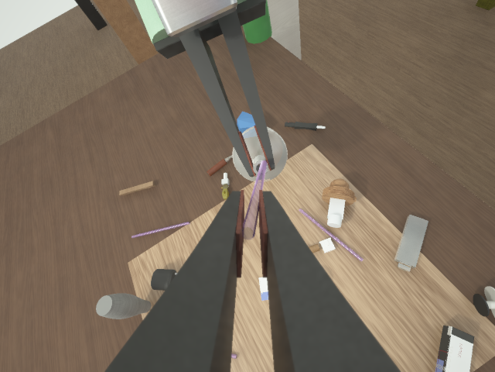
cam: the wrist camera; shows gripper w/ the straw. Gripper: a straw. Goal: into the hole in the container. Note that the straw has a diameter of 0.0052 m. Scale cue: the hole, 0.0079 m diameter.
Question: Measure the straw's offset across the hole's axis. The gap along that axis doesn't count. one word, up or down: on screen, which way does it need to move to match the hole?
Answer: down

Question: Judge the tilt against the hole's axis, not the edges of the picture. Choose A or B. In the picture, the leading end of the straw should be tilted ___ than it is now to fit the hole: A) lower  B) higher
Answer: A

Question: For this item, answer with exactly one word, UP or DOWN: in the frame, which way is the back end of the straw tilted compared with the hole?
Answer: DOWN
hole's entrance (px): (260, 168)
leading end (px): (263, 163)

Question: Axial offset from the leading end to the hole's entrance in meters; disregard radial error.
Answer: Can't tell exactly when looking along the axis: probably 0.0000 to 0.0050 m. A side view would settle it.
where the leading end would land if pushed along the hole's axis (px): (263, 163)
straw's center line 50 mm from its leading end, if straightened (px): (266, 178)
